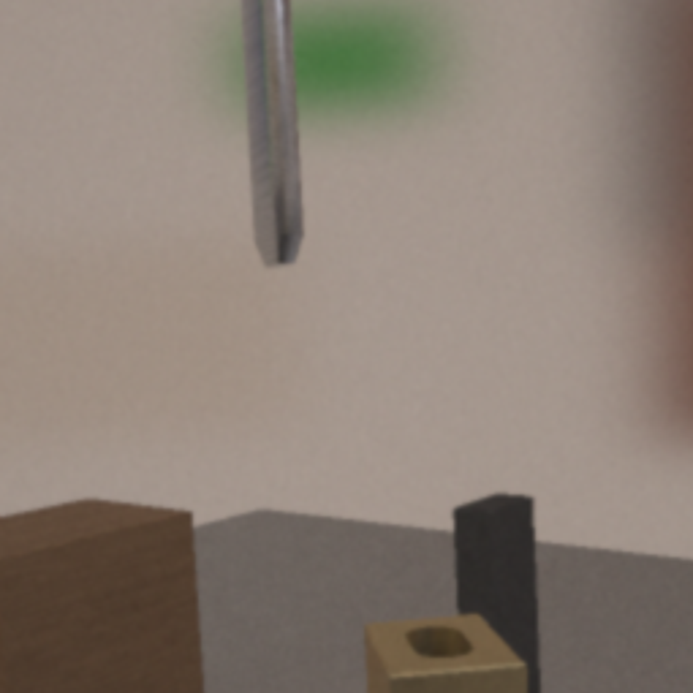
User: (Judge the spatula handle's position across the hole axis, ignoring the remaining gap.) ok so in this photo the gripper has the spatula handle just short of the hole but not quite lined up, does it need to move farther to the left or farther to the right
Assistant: farther to the right
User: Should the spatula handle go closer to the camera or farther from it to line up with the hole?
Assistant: Closer
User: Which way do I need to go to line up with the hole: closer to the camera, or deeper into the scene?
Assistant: Closer to the camera.
